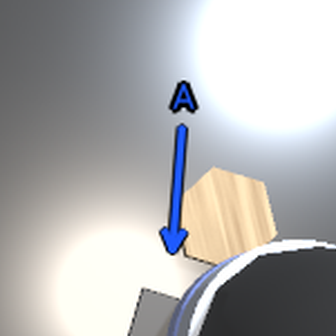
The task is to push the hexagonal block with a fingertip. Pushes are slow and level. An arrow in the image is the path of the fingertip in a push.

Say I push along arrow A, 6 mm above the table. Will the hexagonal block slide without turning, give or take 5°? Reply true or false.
false
